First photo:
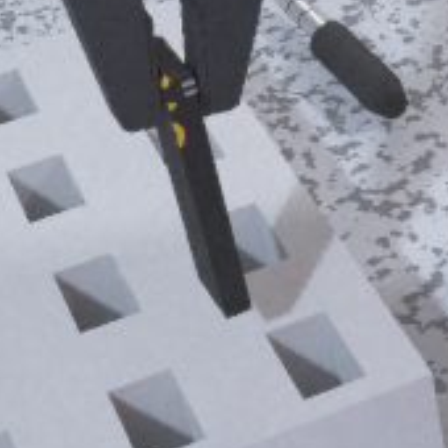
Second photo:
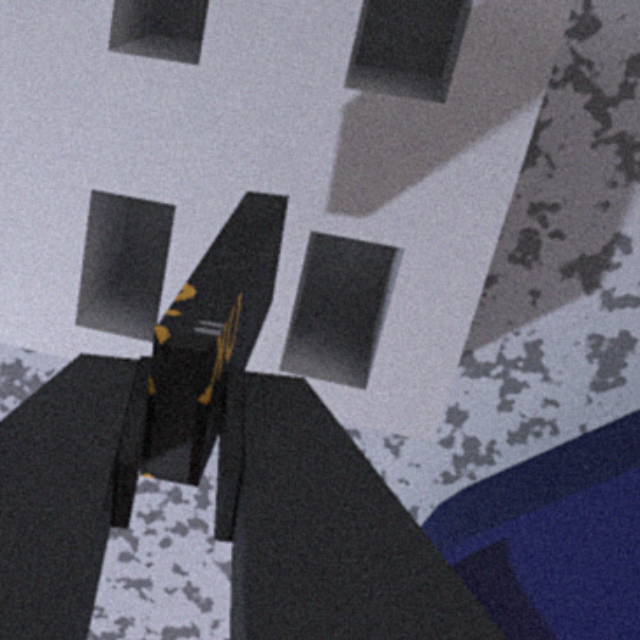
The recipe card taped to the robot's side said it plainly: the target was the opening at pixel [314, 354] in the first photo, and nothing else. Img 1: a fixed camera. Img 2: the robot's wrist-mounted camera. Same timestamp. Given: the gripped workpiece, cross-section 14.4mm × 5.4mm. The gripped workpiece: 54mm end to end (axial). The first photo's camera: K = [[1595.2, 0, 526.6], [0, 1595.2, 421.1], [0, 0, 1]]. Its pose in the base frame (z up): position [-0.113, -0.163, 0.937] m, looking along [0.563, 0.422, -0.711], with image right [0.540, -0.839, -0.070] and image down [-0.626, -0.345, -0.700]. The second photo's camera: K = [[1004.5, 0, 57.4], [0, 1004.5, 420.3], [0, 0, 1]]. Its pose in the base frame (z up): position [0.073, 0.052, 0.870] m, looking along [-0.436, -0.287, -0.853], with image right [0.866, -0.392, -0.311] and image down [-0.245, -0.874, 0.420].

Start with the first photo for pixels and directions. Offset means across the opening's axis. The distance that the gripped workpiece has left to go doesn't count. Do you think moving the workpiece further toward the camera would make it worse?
No
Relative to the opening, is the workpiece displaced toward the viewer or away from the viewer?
Away from the viewer
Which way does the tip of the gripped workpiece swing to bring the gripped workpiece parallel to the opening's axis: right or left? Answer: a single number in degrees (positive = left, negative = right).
0
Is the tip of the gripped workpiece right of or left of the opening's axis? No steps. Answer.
Left
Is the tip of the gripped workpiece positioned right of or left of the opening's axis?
Left
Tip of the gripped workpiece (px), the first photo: (226, 296)
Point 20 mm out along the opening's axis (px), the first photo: (296, 276)
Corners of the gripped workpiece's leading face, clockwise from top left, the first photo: (205, 282), (222, 275), (247, 311), (229, 318)
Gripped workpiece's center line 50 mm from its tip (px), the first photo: (166, 76)
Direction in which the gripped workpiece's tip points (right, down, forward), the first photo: [0.07, 0.70, 0.71]
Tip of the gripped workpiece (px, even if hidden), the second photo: (261, 245)
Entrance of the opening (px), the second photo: (339, 312)
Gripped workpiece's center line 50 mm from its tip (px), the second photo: (184, 395)
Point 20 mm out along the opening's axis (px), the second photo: (327, 363)
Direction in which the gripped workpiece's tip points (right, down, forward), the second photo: [0.31, -0.42, 0.85]
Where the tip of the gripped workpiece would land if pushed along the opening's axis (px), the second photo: (272, 222)
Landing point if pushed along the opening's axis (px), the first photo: (238, 342)
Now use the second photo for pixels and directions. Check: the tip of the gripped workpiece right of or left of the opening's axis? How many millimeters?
Left, 13 mm
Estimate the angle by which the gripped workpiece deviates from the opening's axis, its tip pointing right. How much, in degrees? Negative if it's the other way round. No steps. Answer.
0
